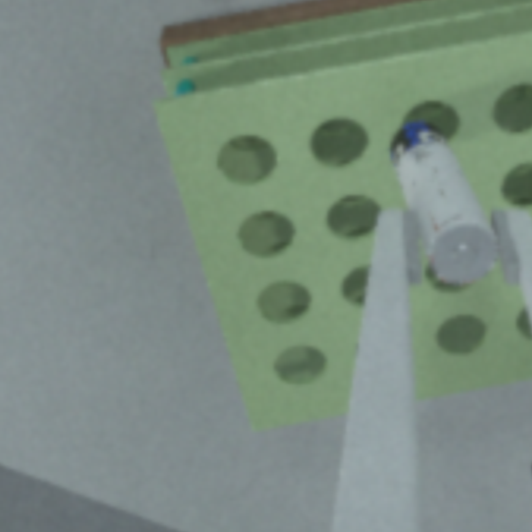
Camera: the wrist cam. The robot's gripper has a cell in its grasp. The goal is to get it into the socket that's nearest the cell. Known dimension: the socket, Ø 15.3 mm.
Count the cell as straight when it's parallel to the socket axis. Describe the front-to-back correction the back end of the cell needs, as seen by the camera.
Leaning away from the camera
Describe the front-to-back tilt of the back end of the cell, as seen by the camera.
Leaning toward the camera
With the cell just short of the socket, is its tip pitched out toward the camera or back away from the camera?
Back away from the camera
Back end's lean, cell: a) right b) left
a
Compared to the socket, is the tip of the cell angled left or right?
Left.
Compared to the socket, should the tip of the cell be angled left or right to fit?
Right.
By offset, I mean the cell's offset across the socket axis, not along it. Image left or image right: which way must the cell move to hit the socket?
Image right
